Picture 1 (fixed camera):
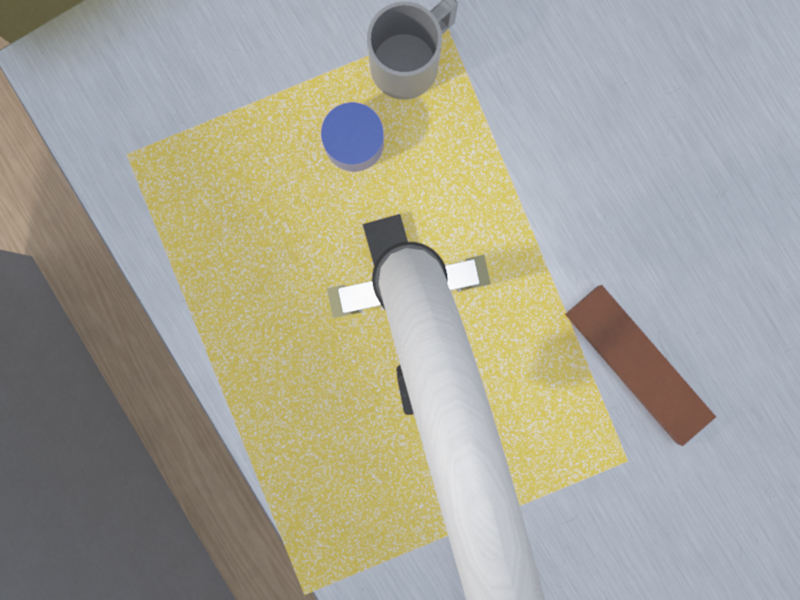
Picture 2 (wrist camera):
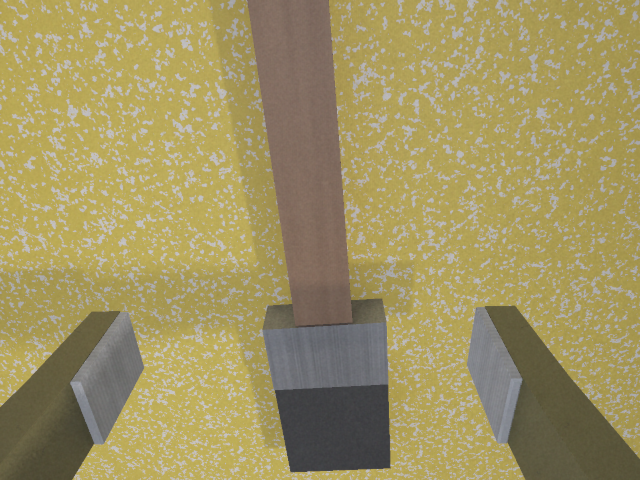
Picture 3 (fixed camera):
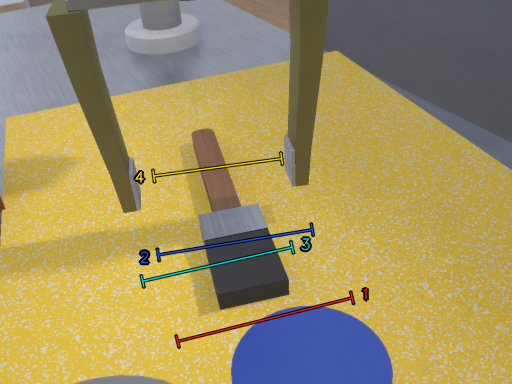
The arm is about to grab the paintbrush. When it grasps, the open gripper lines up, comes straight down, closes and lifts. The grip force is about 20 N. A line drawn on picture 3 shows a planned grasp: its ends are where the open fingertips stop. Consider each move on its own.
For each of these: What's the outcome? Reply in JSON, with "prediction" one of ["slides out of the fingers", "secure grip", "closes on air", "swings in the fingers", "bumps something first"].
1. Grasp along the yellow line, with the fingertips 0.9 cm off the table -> {"prediction": "secure grip"}
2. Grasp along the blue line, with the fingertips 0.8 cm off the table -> {"prediction": "secure grip"}
